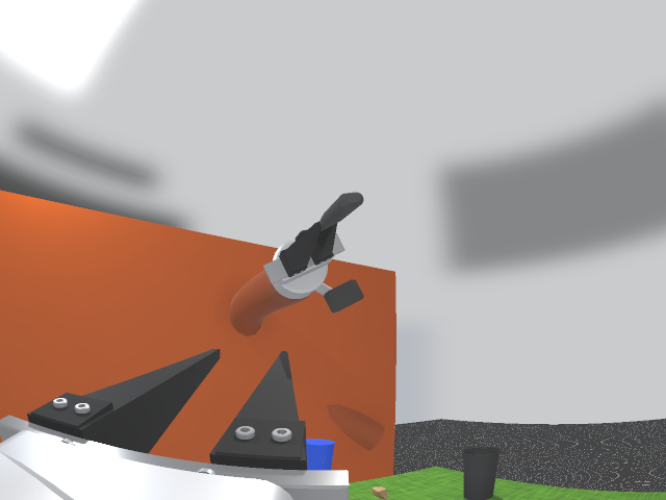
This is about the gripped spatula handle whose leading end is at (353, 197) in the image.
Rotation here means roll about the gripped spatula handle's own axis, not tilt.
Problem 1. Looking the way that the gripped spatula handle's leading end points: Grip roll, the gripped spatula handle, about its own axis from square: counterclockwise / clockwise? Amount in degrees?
Counterclockwise, 14°

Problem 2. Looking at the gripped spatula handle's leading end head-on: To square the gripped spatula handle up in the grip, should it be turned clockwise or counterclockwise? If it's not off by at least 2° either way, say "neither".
Counterclockwise
